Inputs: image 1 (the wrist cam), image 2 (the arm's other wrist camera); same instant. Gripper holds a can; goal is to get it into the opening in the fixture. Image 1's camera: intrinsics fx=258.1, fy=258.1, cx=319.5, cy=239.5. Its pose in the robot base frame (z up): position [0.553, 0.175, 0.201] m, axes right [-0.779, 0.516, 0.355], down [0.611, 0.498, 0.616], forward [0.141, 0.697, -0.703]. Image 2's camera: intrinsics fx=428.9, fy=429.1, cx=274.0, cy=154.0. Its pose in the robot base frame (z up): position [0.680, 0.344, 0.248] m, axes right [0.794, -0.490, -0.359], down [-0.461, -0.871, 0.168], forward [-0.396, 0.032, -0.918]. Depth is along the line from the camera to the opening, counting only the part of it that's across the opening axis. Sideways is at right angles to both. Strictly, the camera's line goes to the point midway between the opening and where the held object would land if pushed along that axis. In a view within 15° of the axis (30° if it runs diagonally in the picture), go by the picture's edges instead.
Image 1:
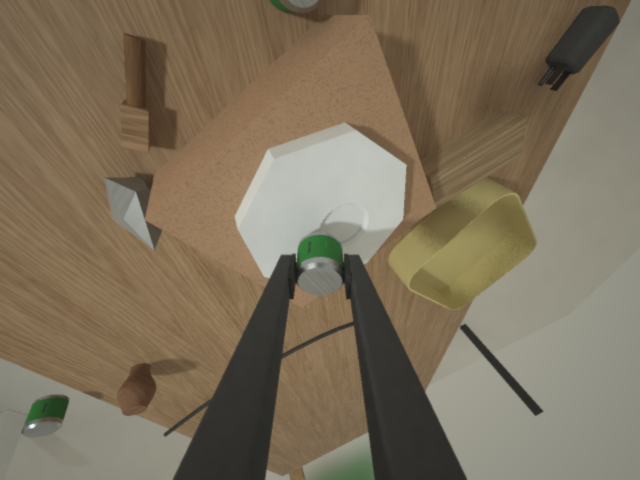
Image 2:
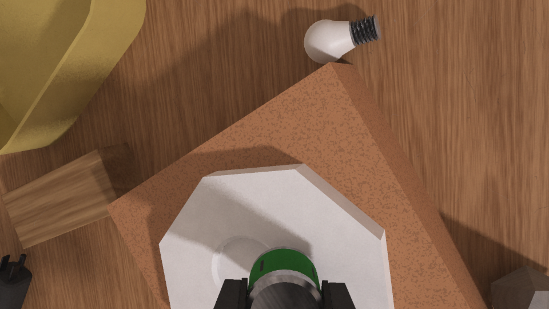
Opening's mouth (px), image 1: (344, 227)
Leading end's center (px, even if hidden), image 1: (320, 247)
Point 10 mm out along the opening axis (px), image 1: (350, 236)
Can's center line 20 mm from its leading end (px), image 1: (320, 268)
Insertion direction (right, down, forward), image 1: [-0.36, -0.62, 0.70]
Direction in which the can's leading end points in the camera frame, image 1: [0.00, -0.66, 0.75]
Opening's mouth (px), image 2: (247, 274)
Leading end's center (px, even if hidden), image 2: (283, 276)
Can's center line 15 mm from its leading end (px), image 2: (284, 292)
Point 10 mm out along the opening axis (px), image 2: (238, 283)
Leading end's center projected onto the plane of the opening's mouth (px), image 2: (288, 270)
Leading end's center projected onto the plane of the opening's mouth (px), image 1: (316, 241)

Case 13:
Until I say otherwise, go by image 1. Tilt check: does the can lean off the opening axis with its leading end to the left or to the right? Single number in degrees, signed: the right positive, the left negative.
19

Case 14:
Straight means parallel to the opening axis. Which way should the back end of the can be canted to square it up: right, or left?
It should be canted right.
